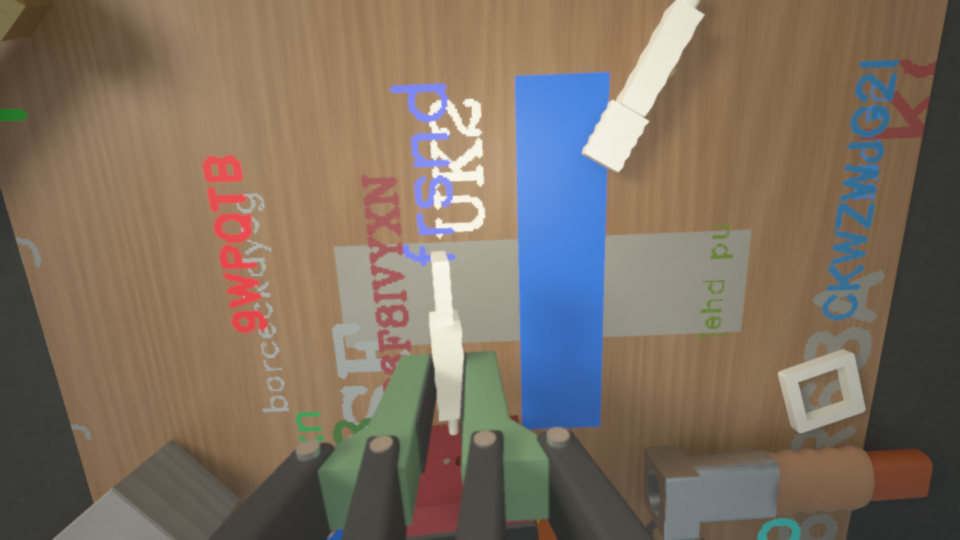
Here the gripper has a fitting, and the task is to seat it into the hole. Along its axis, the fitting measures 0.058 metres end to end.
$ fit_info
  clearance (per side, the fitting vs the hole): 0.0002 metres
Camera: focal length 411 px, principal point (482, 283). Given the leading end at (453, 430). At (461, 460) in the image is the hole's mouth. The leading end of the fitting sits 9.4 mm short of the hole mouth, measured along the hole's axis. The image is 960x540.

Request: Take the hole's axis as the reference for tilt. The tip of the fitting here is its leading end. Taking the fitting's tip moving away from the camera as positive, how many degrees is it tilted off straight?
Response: 6°
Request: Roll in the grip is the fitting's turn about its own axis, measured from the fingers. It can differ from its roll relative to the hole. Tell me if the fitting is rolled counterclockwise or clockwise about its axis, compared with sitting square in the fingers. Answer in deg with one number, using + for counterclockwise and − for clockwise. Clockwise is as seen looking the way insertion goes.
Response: 8
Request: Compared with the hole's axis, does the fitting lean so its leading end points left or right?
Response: left
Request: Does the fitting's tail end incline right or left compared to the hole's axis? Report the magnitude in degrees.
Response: right, 4°
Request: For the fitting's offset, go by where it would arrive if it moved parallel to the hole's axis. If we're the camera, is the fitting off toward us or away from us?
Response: away from us
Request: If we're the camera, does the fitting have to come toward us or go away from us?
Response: toward us
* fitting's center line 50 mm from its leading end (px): (441, 282)
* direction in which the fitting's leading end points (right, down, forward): [0.05, 0.95, 0.31]
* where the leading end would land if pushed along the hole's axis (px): (457, 455)
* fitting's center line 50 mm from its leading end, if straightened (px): (428, 280)
